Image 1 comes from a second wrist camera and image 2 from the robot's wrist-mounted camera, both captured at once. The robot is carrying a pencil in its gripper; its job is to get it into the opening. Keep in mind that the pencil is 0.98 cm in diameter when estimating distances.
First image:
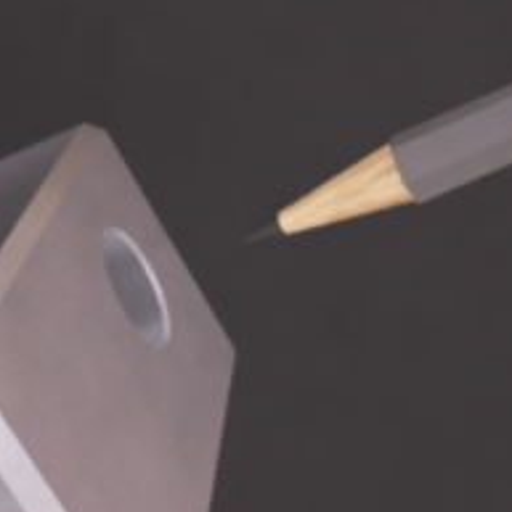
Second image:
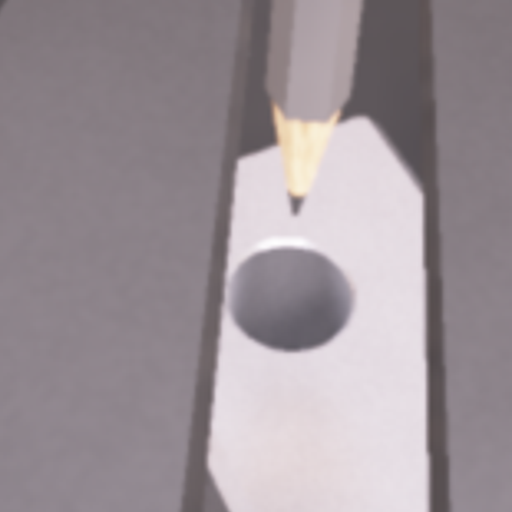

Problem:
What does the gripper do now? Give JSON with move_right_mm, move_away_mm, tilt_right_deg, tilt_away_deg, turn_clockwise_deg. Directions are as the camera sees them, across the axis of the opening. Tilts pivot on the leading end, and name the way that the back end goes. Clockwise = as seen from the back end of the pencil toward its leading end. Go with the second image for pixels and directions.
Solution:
{"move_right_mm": -0.4, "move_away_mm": -0.1, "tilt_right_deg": -3, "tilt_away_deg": 7, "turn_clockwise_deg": 0}
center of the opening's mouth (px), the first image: (137, 286)
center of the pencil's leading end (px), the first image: (243, 240)
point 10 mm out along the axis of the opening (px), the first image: (208, 253)
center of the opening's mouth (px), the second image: (289, 293)
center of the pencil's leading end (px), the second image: (295, 213)
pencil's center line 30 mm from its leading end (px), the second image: (311, 55)
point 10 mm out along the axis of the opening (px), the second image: (290, 240)
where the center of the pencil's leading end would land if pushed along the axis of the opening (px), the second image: (293, 293)
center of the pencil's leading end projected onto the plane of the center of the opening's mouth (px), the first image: (138, 289)
